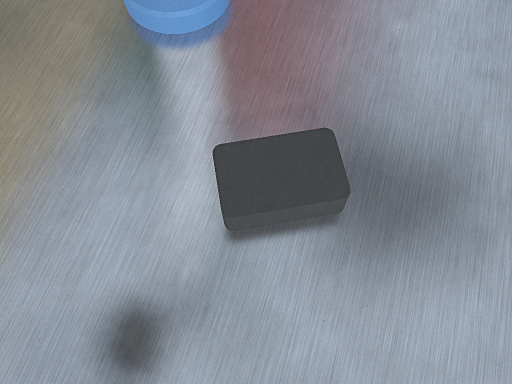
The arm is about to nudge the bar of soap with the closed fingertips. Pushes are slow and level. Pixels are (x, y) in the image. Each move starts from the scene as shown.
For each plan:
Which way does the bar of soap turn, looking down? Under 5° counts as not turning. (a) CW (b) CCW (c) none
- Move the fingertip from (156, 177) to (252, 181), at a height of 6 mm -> c
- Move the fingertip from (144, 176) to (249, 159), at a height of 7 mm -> a
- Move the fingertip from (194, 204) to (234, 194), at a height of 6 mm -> c
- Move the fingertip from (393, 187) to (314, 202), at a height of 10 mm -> a
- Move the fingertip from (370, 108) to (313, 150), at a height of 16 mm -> c
